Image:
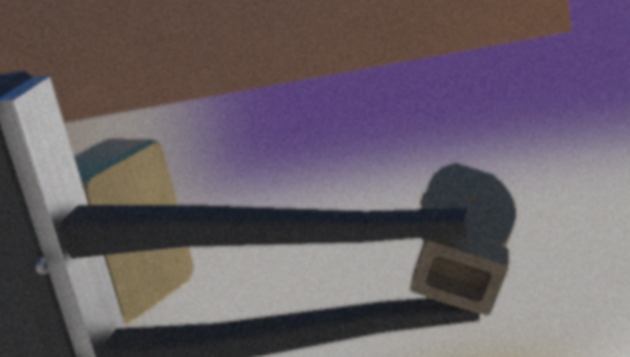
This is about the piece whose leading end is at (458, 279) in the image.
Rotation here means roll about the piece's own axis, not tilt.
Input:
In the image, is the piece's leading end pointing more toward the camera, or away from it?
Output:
toward
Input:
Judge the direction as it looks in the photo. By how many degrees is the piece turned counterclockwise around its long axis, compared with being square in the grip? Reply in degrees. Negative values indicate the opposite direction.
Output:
-25
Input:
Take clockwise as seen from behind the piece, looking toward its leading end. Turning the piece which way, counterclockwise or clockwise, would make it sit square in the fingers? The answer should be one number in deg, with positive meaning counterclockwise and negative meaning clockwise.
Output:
-25
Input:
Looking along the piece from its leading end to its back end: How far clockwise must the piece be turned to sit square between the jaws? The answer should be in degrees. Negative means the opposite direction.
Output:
-25
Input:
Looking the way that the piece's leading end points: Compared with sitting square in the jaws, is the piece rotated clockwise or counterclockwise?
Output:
counterclockwise
